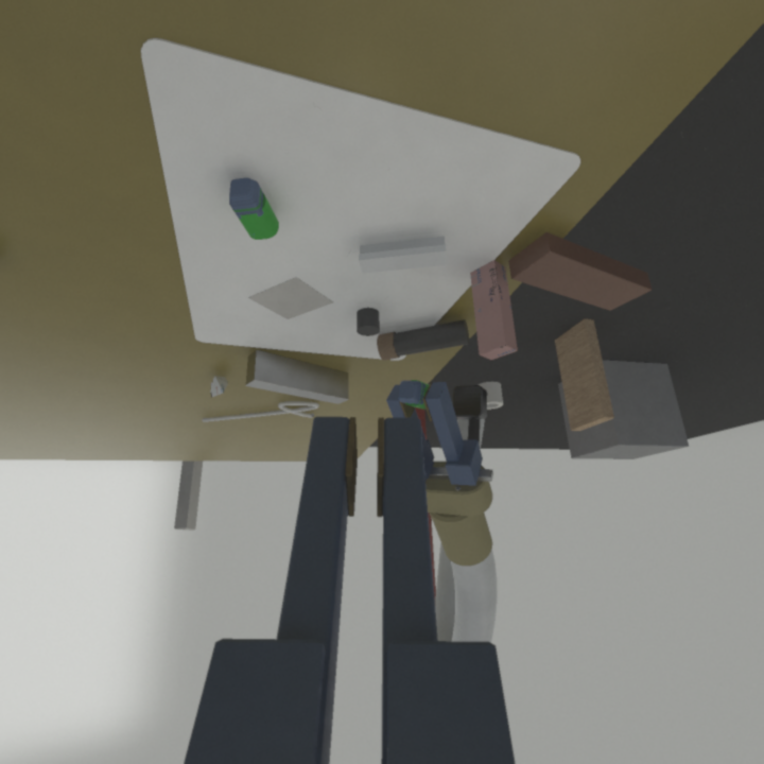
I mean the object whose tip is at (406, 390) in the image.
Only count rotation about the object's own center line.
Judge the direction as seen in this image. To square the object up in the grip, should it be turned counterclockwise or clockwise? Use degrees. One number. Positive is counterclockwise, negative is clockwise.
6.1
